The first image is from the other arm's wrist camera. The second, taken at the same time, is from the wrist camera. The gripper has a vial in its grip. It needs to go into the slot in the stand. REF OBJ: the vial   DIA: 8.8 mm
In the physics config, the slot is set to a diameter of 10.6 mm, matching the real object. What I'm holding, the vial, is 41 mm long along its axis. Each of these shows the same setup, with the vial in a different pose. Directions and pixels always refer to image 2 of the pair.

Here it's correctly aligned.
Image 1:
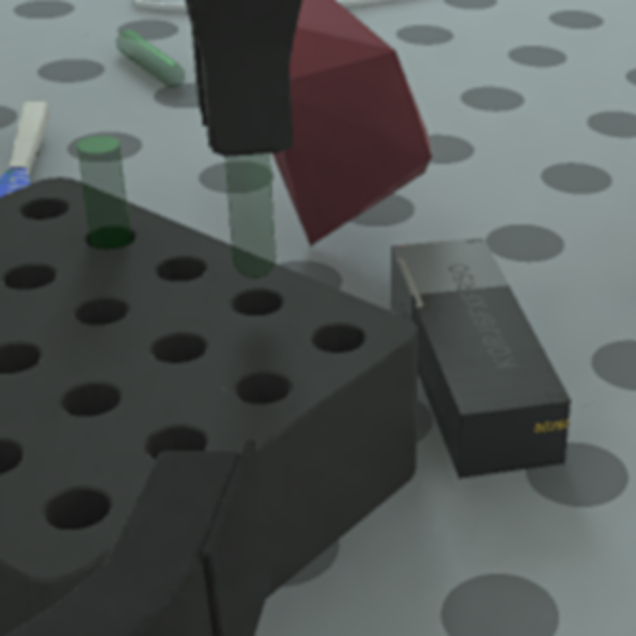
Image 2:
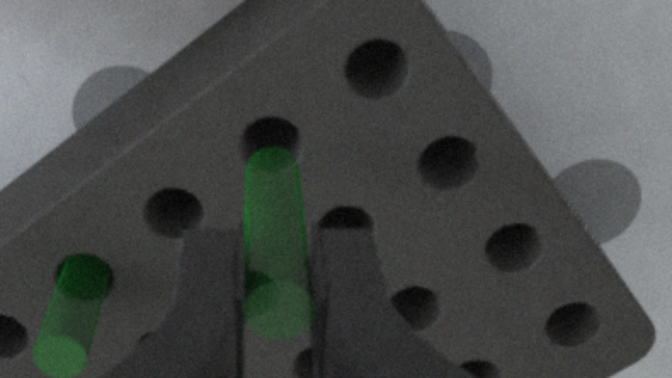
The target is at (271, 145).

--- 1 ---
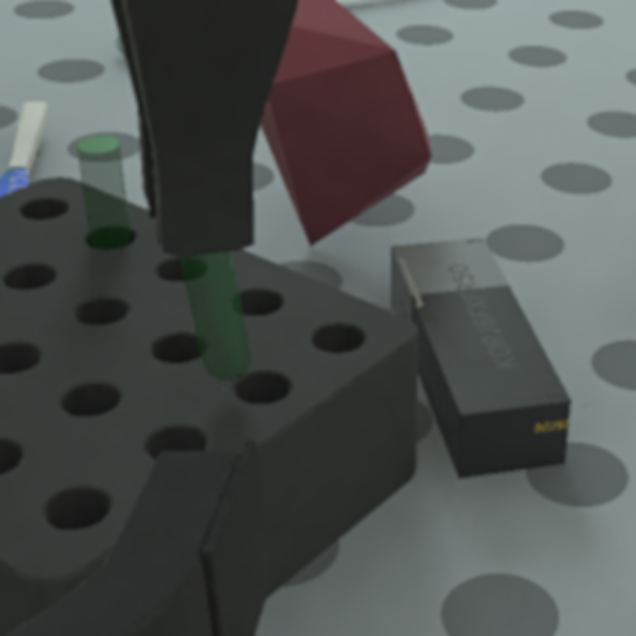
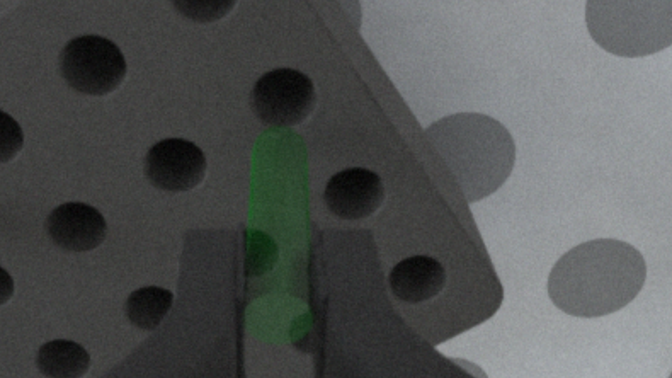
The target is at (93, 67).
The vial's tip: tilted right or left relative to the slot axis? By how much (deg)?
1° right

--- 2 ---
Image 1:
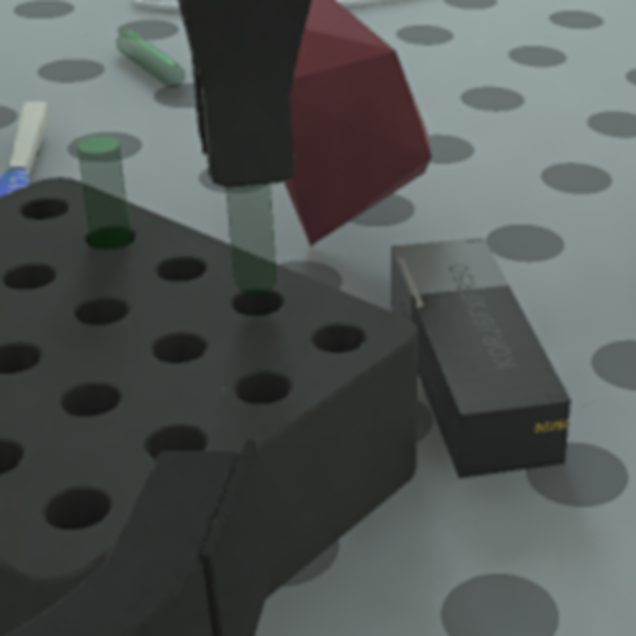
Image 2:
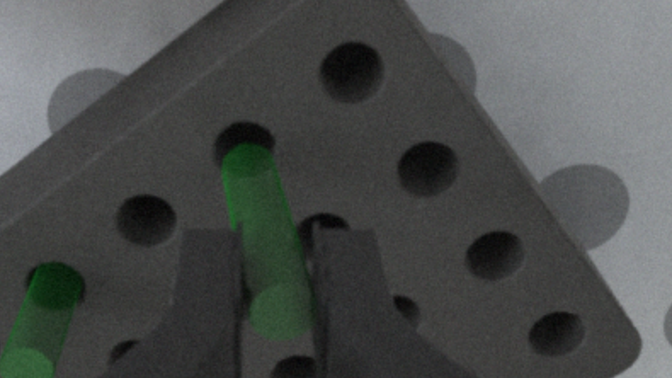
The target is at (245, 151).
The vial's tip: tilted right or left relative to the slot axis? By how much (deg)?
7° left

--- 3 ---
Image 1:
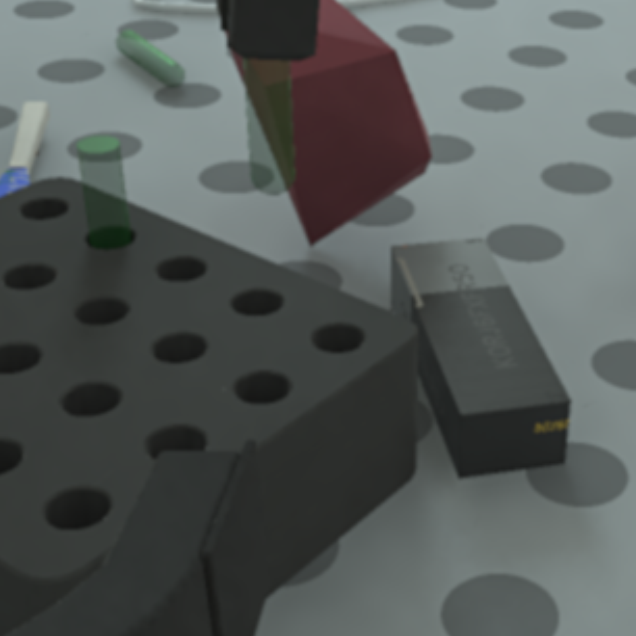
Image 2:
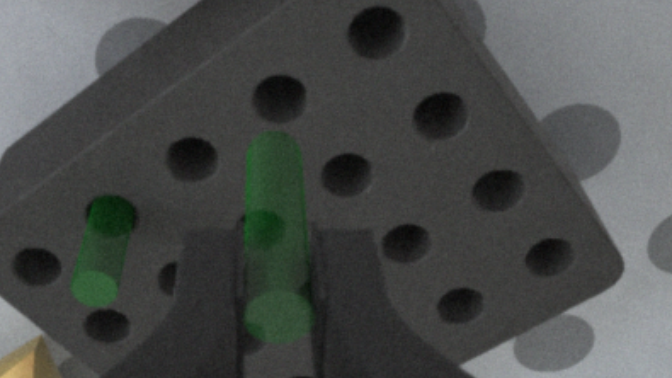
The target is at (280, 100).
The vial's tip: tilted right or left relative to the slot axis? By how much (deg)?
0°
